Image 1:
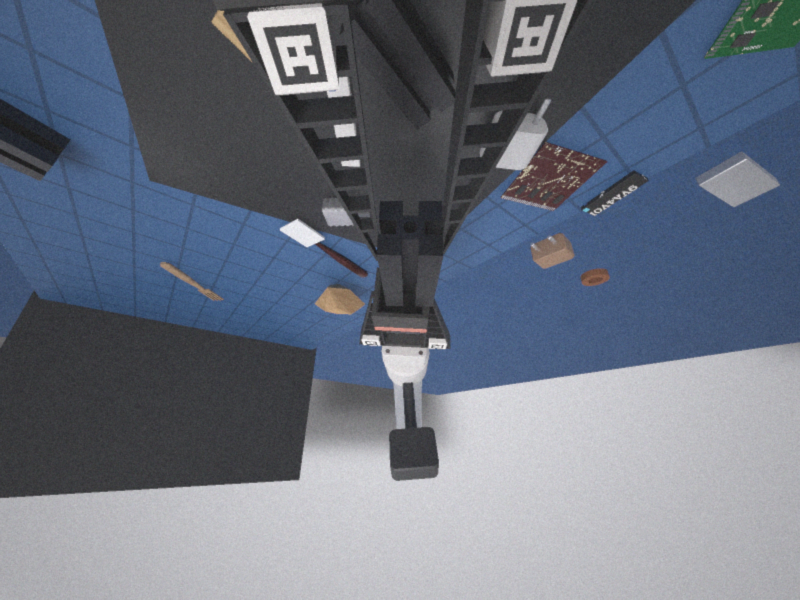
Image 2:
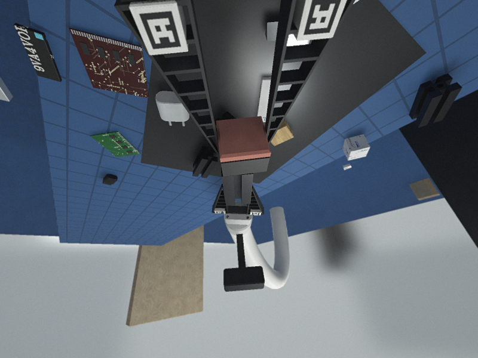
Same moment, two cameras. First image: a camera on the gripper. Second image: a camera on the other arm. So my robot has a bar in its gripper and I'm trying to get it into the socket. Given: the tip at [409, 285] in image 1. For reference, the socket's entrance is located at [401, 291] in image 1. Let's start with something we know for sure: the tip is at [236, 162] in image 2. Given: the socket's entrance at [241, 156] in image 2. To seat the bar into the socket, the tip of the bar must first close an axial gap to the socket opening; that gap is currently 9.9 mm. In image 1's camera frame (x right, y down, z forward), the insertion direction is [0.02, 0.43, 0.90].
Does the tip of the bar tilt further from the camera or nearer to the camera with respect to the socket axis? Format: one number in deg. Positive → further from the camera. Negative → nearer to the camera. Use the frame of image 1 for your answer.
4
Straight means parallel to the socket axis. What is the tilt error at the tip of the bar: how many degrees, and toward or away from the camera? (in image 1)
4° away from the camera
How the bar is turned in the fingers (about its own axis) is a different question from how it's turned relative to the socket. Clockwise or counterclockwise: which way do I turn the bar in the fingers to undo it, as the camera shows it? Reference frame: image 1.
counterclockwise
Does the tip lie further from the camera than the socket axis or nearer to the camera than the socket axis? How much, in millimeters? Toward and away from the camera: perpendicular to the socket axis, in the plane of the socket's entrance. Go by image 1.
0 mm
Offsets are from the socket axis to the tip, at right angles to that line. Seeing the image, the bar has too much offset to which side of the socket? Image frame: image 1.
The right
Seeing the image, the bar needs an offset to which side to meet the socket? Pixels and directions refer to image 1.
The left
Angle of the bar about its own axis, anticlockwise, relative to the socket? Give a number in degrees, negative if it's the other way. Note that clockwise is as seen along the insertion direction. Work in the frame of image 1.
2
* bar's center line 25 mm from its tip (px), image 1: [409, 268]
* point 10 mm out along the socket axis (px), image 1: [401, 285]
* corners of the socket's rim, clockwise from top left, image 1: [381, 272], [423, 274], [422, 312], [377, 310]
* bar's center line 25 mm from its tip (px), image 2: [236, 176]
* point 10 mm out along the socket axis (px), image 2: [241, 162]
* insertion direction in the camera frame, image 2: [-0.01, -0.47, -0.88]
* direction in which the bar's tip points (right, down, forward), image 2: [-0.01, -0.53, -0.85]
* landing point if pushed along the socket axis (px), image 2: [235, 156]
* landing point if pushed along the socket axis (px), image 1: [409, 292]
